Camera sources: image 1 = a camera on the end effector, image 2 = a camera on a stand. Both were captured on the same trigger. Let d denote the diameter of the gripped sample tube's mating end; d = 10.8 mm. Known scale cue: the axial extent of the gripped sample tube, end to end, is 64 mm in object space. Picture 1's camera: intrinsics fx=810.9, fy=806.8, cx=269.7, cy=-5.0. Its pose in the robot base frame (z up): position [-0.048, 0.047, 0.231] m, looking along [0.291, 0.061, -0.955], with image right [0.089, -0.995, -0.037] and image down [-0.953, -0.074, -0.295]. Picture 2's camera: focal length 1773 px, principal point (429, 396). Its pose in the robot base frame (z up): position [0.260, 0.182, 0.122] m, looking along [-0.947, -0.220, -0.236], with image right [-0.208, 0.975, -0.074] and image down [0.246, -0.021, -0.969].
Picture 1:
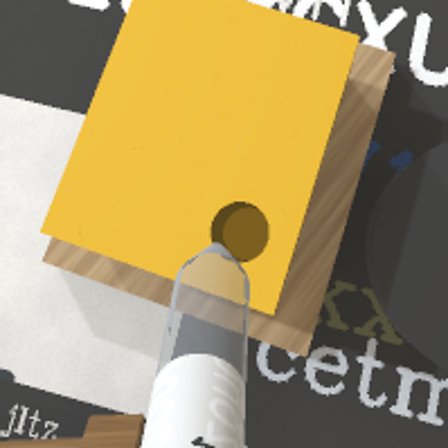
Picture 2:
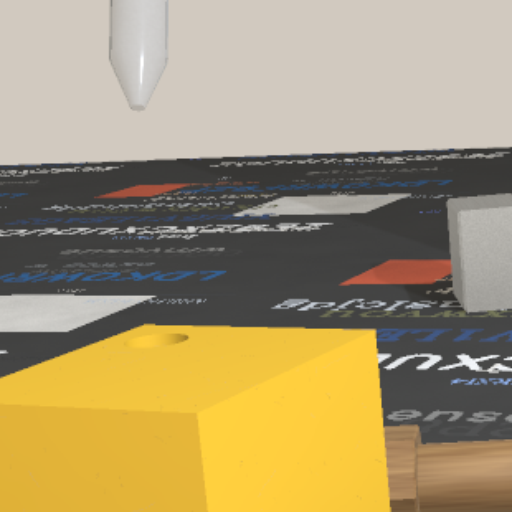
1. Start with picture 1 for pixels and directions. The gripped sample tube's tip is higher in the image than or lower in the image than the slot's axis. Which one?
lower

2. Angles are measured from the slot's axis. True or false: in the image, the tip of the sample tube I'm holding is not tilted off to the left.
False

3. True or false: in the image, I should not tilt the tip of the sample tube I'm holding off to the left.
True

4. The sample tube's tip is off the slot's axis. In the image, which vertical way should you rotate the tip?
Down

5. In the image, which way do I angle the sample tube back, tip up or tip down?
Tip down
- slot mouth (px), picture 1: (239, 231)
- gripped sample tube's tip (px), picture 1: (216, 250)
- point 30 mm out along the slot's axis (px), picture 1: (227, 229)
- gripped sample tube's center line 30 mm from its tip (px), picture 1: (200, 386)
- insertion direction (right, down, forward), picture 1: [0.04, 0.30, 0.95]
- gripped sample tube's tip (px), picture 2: (137, 107)
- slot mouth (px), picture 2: (156, 340)
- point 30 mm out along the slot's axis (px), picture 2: (138, 181)
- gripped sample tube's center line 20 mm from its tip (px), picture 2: (139, 10)
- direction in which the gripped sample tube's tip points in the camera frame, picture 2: [0.03, 0.96, -0.29]
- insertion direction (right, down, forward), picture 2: [0.07, 0.97, 0.24]
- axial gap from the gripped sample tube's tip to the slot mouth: 43.0 mm
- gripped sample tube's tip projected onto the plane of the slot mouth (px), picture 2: (163, 336)
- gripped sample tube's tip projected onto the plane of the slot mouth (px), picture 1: (237, 249)
